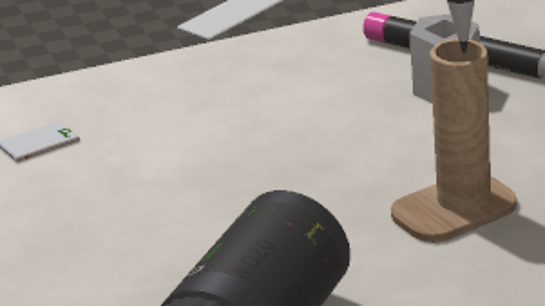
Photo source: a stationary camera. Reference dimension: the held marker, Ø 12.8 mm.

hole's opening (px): [458, 51]
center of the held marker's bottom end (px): [464, 53]
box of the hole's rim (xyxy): [435, 40, 482, 62]
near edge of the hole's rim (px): [459, 62]
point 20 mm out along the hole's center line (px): [456, 1]
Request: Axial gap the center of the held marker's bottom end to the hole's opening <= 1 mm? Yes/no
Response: yes
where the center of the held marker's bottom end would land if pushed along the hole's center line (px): [464, 53]
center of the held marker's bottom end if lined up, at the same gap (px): [458, 51]
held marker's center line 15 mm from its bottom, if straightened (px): [463, 15]
